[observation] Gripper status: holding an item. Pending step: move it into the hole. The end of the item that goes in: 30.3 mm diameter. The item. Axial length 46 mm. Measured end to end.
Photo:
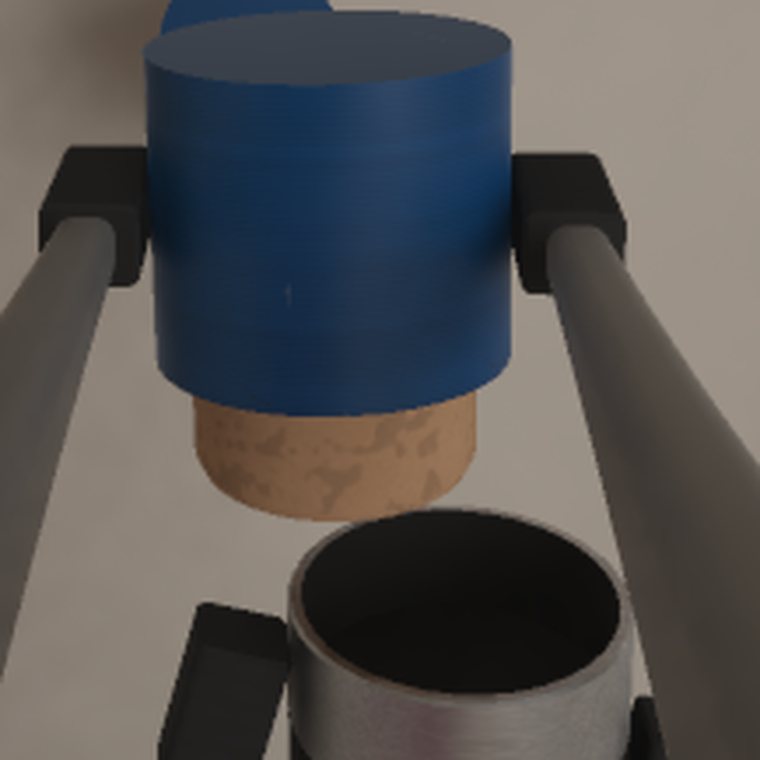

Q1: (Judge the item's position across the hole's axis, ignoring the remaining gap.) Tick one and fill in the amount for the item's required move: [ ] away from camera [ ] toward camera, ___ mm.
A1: Toward camera, 9.4 mm
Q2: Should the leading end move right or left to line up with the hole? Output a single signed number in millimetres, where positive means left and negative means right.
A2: -13.2
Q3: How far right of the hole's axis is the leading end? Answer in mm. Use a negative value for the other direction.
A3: -13.2
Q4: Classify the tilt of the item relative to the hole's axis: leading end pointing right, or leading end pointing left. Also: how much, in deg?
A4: 1° right
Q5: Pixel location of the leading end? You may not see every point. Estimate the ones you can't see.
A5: (335, 453)
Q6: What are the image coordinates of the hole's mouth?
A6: (459, 594)
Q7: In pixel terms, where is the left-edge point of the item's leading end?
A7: (203, 451)
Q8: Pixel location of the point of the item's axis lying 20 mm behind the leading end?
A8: (331, 279)
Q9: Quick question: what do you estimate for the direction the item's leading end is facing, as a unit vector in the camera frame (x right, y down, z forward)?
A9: [0.03, 0.98, 0.21]
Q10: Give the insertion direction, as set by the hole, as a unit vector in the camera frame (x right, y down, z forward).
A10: [0.01, 0.97, 0.24]
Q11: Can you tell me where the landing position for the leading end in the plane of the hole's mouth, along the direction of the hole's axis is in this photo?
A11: (335, 540)
